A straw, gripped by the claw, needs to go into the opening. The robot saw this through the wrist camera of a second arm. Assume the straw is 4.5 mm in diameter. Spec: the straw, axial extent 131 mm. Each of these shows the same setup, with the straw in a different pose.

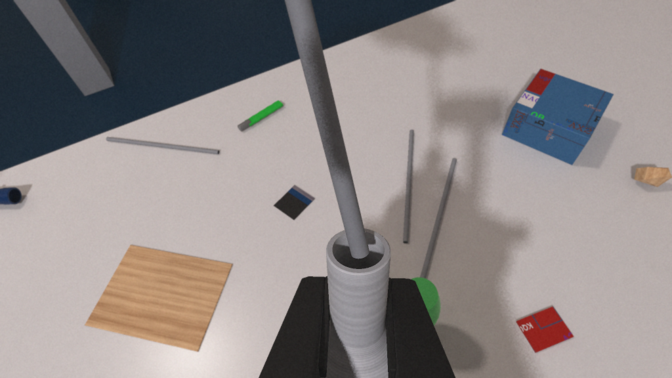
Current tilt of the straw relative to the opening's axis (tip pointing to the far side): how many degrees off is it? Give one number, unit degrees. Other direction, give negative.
-8
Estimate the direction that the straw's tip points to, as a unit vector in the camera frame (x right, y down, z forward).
[0.22, 0.85, 0.47]

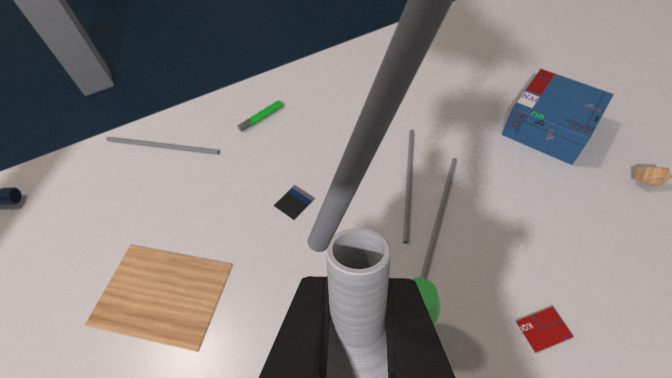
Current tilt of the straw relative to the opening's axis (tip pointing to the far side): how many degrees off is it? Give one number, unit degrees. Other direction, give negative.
+14
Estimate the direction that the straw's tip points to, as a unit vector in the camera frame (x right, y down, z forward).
[-0.26, 0.60, 0.76]

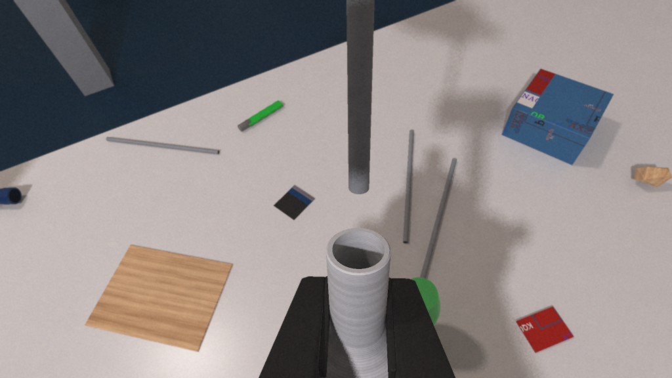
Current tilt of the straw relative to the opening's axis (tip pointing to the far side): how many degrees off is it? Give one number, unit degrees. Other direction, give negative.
0
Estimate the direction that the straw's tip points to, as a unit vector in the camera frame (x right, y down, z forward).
[0.03, 0.79, 0.61]

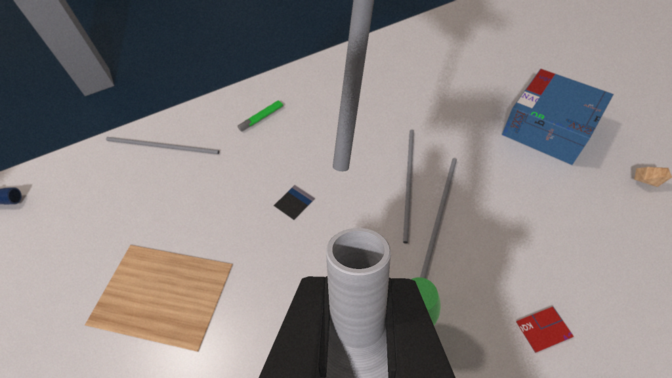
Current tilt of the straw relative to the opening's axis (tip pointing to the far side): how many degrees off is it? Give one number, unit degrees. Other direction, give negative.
-7
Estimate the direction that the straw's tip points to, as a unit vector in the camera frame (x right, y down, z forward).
[-0.11, 0.85, 0.51]

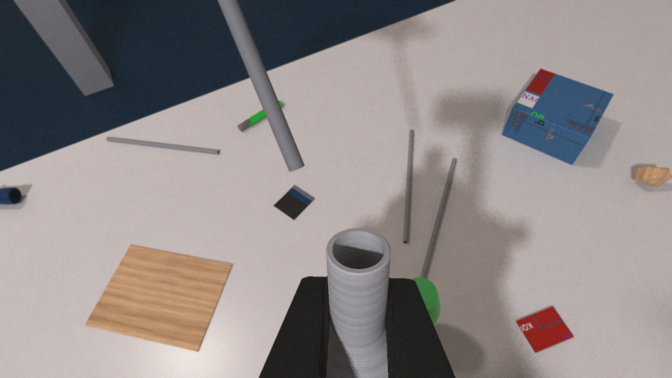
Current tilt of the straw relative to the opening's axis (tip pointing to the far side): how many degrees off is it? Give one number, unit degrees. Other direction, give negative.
-25
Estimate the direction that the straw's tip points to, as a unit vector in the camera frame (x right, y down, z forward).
[0.36, 0.91, 0.21]

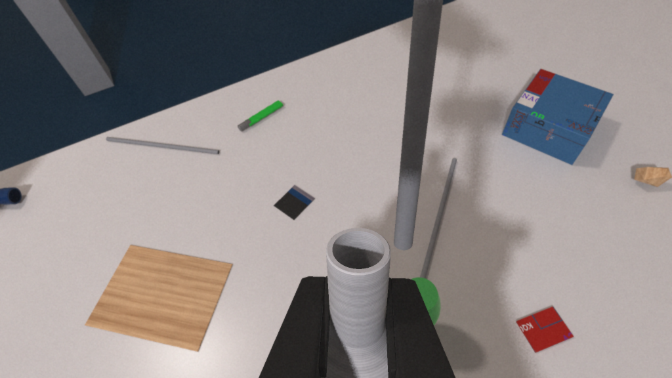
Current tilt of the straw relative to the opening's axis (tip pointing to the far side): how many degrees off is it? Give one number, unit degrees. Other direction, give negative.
0
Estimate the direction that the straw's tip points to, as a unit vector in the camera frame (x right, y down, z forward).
[0.03, 0.79, 0.61]
